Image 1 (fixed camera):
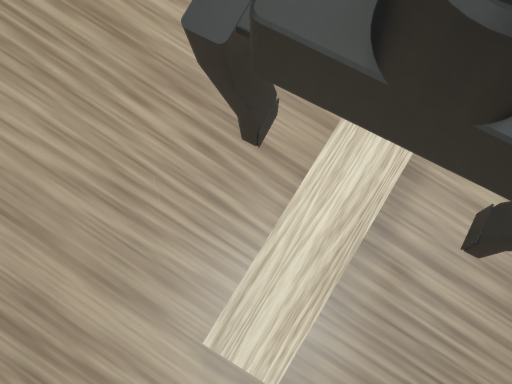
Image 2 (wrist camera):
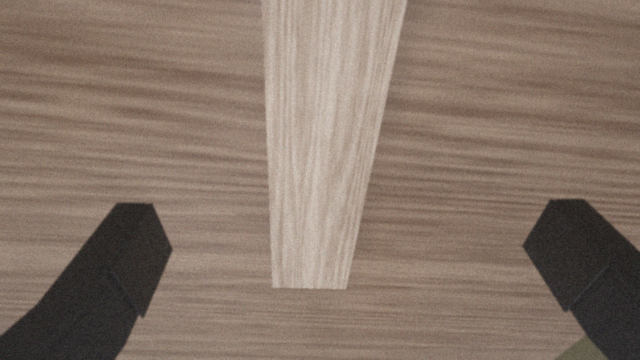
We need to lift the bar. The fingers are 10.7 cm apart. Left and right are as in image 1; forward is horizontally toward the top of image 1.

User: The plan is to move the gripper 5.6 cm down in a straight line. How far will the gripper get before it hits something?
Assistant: All the way
